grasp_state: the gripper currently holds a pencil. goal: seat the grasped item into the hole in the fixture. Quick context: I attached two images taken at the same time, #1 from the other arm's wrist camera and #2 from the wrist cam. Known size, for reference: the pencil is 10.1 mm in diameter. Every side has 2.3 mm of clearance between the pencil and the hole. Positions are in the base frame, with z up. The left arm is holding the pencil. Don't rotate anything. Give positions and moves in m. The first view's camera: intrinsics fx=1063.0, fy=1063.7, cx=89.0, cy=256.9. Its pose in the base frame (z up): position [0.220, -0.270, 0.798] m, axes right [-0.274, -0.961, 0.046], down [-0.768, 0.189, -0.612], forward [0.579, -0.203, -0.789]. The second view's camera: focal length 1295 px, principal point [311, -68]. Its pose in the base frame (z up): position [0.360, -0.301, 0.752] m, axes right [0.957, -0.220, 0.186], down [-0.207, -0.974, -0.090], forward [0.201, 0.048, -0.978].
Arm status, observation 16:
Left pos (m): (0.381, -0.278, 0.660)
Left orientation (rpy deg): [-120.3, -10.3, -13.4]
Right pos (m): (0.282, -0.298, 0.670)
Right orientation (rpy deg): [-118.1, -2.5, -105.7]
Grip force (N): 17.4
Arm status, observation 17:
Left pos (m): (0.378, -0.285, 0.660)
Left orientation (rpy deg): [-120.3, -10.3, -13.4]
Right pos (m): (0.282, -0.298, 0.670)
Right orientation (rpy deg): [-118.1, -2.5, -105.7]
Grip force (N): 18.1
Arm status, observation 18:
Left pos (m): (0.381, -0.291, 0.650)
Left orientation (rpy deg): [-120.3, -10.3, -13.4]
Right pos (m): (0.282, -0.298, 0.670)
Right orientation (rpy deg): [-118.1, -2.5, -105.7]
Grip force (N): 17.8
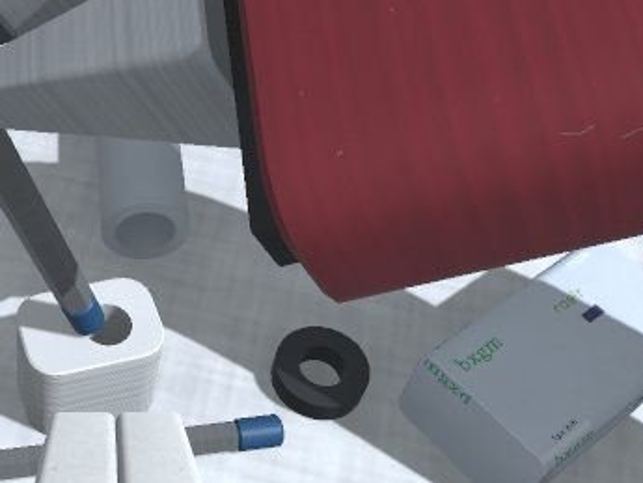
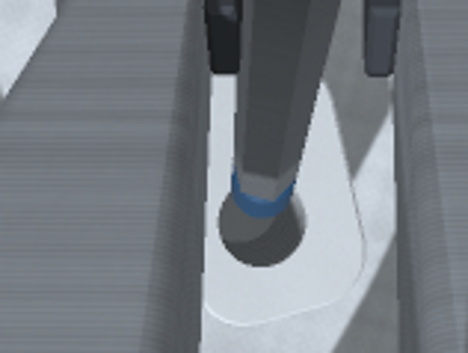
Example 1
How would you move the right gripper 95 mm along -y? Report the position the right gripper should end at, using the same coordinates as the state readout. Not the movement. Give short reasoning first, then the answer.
Now at (0.282, -0.298, 0.670)
Move by (0.000, -0.095, 0.000)
x: 0.282 + 0.000 = 0.282
y: -0.298 - 0.095 = -0.393
z: 0.670 + 0.000 = 0.670
Answer: (0.282, -0.393, 0.670)

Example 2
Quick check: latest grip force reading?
17.8 N

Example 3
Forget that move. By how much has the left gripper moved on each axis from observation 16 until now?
(0.000, -0.013, -0.010)

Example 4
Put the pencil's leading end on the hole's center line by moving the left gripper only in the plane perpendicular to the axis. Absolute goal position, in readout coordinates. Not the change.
(0.380, -0.297, 0.650)
